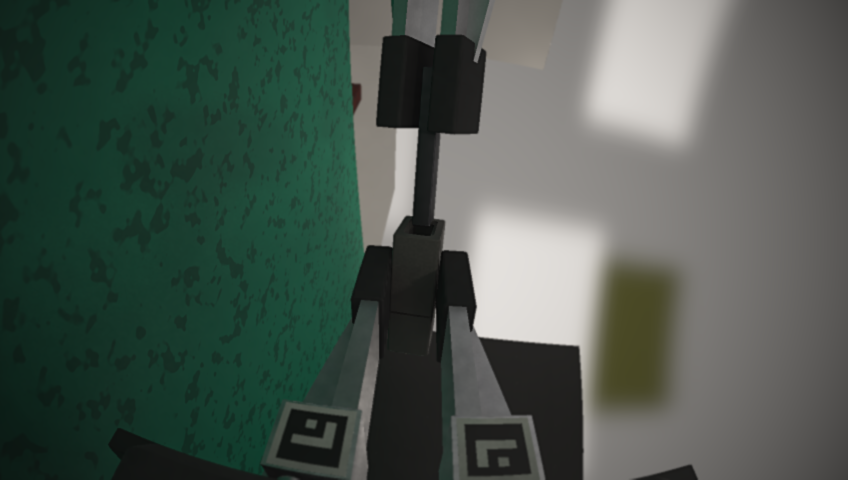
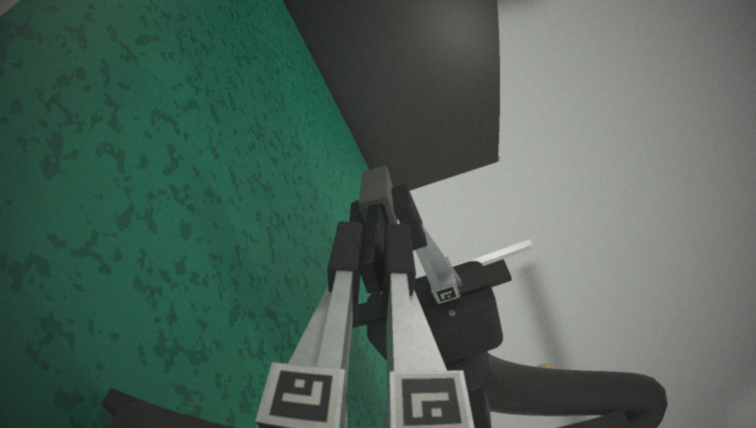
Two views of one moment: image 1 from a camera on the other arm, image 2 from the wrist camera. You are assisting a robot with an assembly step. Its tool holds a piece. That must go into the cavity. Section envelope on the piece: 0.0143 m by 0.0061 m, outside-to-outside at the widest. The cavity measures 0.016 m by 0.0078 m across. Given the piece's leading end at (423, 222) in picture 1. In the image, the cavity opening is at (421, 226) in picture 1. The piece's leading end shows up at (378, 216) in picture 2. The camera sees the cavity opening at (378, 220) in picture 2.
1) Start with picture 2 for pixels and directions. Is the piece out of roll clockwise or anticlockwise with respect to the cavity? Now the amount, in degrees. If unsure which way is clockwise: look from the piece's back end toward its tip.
1.5° clockwise

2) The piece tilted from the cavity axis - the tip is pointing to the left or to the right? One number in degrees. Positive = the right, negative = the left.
2.6

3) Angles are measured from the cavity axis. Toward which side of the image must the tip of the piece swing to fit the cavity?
Left

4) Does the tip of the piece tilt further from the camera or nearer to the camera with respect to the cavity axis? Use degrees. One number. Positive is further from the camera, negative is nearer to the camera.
4.0

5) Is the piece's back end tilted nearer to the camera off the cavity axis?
yes

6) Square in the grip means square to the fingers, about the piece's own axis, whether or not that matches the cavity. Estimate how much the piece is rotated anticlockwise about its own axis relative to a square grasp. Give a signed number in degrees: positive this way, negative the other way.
16.5

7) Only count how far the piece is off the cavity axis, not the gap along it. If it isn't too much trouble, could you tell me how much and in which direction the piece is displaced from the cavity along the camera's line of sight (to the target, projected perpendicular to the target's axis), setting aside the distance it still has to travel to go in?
2.3 mm toward the camera

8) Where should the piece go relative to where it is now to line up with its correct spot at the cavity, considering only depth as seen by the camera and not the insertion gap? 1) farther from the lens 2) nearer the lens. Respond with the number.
1

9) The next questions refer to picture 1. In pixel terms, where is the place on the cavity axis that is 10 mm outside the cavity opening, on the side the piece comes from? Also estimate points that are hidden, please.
(423, 199)

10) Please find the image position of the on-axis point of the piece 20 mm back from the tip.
(427, 167)

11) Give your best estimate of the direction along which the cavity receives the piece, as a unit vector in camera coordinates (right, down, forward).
[-0.09, 0.94, 0.34]

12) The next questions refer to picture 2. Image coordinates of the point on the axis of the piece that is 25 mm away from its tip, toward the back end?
(375, 240)

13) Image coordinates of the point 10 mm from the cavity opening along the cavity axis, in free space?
(378, 229)

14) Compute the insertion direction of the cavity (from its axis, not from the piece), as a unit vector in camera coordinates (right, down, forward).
[0.01, -0.46, 0.89]

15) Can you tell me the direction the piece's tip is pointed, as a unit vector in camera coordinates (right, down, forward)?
[0.05, -0.40, 0.92]

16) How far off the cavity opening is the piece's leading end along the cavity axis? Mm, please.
0.7 mm

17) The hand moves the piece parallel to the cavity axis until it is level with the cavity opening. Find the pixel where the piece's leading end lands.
(378, 216)

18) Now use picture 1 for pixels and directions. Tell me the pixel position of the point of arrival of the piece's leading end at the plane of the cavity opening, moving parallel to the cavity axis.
(423, 224)

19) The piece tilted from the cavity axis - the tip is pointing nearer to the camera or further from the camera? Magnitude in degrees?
4.7° nearer

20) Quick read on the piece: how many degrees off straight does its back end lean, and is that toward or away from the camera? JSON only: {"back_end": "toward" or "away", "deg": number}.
{"back_end": "away", "deg": 4.7}
